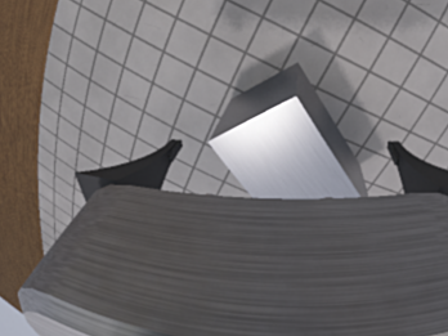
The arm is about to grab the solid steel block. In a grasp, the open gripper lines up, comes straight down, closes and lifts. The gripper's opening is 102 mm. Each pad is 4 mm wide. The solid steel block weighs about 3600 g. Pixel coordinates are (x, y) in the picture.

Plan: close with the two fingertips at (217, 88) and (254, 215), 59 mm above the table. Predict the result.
It slips out of the fingers as they lift.
